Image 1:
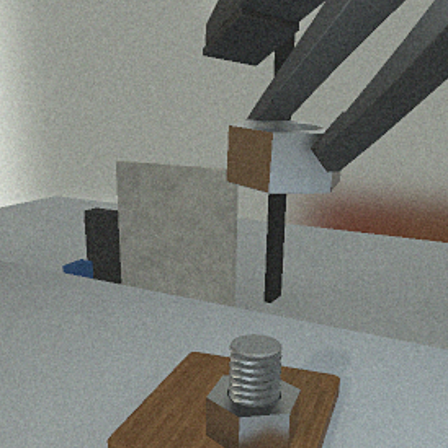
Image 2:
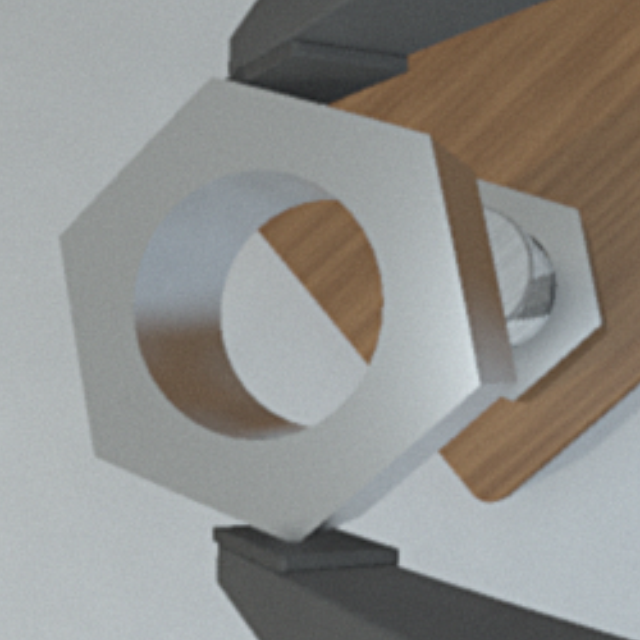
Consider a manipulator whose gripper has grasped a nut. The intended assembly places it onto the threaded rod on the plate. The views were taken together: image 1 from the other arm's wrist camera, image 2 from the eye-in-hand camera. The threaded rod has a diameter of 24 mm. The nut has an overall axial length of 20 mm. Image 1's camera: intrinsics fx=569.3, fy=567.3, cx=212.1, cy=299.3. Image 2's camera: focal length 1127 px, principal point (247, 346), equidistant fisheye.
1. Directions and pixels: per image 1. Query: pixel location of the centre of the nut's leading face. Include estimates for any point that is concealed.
(283, 182)
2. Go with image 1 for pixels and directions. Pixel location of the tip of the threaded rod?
(256, 344)
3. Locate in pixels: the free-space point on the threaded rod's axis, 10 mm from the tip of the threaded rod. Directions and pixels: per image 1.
(256, 323)
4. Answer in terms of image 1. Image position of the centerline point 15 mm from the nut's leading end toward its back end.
(287, 141)
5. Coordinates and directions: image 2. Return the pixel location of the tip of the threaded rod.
(466, 268)
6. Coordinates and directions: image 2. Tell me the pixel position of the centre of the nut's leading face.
(325, 313)
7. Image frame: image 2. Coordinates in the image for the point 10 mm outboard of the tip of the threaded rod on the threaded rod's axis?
(454, 260)
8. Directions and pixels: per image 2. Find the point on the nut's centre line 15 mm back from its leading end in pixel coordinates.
(274, 307)
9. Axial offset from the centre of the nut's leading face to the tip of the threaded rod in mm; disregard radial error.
73.4 mm
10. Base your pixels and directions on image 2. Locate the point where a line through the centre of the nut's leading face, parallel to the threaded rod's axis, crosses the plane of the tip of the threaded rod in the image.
(464, 357)
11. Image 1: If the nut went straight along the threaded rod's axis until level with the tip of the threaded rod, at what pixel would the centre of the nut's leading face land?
(275, 357)
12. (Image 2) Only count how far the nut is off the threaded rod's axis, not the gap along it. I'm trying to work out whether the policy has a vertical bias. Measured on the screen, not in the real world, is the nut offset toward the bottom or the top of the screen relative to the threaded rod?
Bottom
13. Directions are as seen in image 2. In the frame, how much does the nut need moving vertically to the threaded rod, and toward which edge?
15.1 mm, toward the top edge
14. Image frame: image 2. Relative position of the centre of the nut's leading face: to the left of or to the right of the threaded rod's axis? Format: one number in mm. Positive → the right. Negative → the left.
-0.7
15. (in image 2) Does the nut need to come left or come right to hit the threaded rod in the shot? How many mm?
Right, 0.7 mm
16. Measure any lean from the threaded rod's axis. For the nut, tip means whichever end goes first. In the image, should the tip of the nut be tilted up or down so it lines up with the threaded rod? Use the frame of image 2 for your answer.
down
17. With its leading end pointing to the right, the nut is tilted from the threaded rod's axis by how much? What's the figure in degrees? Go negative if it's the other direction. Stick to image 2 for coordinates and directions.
0
